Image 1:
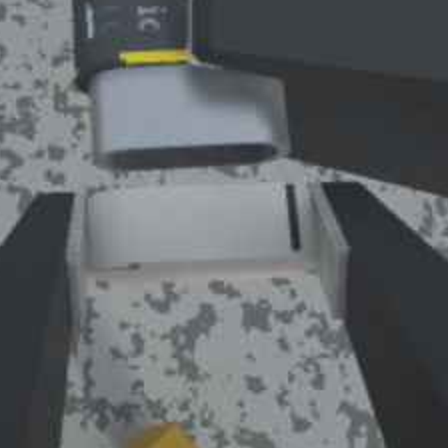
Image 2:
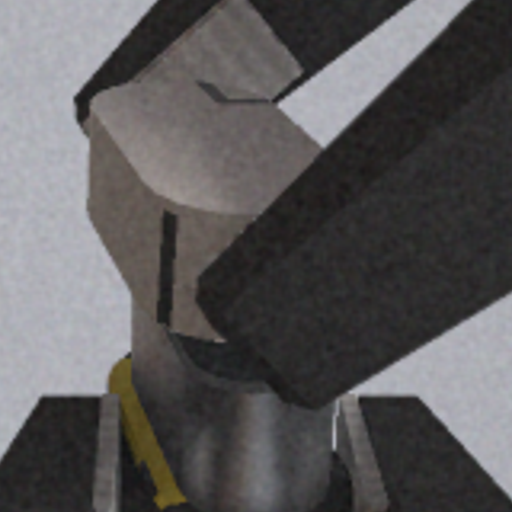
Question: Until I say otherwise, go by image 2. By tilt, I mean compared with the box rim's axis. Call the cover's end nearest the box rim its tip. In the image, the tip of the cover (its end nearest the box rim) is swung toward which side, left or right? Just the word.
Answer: left
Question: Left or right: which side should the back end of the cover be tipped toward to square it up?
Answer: Left
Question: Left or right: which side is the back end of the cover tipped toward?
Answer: Right
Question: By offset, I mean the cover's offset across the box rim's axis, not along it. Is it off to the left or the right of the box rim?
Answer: left
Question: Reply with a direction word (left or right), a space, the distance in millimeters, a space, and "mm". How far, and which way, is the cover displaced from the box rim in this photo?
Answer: left 3 mm
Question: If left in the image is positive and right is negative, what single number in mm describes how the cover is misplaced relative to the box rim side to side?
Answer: +3 mm
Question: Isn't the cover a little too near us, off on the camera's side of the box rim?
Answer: Yes
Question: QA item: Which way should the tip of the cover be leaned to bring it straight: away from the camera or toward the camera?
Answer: The tip should be leaned 1.7° away from the camera.
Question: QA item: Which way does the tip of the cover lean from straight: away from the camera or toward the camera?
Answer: The tip leans 1.7° toward the camera.
